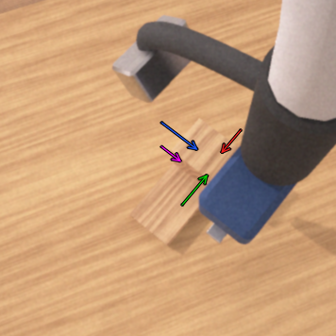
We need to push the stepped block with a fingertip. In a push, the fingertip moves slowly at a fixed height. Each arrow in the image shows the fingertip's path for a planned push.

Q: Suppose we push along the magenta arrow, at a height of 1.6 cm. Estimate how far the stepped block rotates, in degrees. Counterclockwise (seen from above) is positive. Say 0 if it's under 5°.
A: 0

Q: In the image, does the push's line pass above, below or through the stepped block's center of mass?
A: Through it

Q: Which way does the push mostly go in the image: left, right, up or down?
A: right

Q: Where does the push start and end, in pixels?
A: From (161, 146) to (180, 161)
